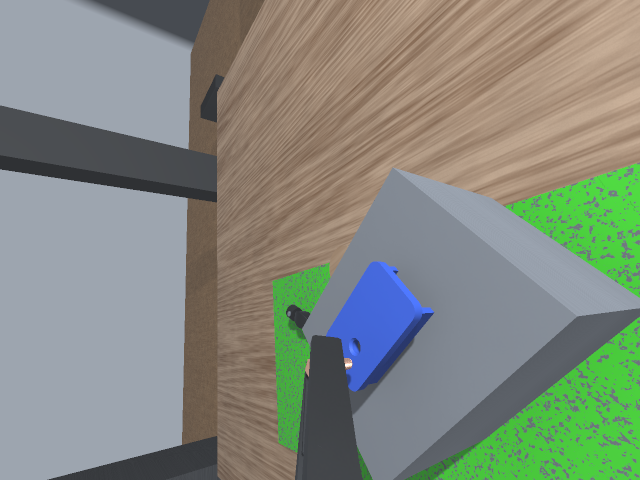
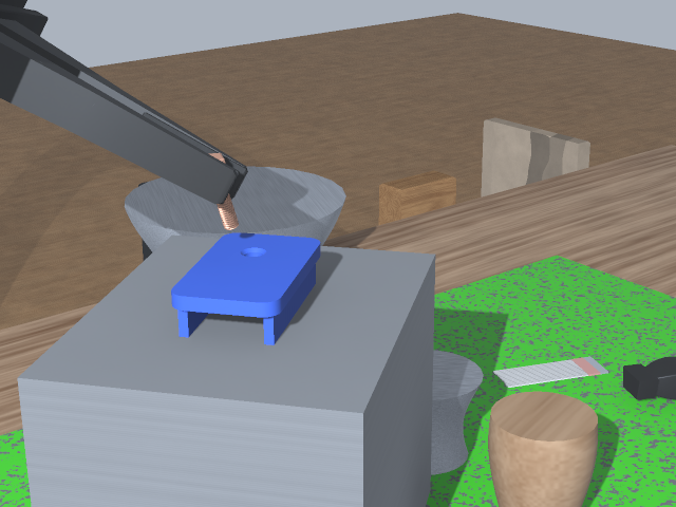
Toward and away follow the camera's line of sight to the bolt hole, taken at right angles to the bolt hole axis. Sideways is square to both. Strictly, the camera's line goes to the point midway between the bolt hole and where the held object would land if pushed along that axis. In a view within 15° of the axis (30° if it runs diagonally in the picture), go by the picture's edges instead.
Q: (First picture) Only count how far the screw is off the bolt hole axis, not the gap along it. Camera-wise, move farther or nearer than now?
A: Farther
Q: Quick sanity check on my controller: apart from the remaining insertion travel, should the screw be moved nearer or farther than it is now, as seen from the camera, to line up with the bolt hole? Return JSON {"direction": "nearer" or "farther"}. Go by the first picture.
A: {"direction": "farther"}
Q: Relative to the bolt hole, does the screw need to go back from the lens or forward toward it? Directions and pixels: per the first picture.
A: Back from the lens, 3.0 mm.
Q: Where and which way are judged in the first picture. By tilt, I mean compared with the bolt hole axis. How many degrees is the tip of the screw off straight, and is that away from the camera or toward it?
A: 18°, away from the camera
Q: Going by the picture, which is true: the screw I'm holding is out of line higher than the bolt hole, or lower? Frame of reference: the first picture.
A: lower
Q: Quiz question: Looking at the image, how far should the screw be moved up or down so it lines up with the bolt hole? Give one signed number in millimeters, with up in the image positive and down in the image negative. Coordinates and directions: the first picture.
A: +6.7 mm
